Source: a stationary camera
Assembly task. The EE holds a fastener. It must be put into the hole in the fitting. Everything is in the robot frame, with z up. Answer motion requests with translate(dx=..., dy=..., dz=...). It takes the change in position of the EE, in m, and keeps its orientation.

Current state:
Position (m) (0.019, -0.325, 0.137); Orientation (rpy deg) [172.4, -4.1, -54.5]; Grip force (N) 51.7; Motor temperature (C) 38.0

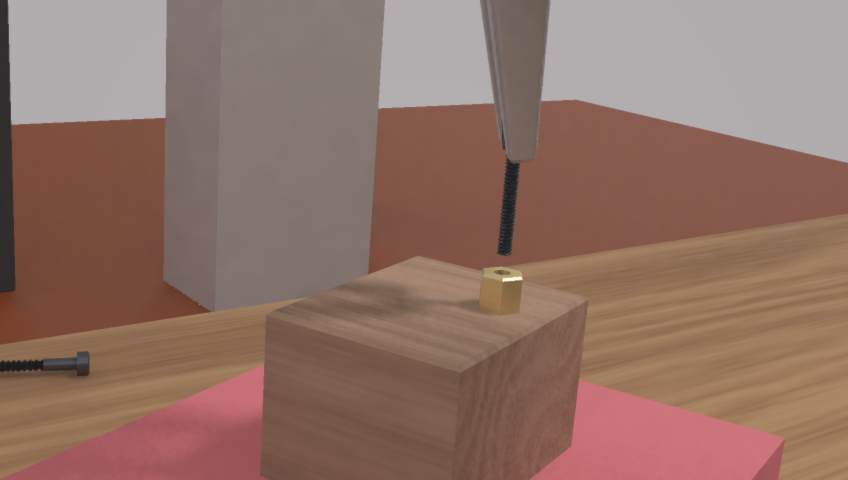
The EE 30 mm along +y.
translate(dx=0.000, dy=0.030, dz=0.000)
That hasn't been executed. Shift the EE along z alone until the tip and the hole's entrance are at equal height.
translate(dx=0.000, dy=0.000, dz=-0.004)
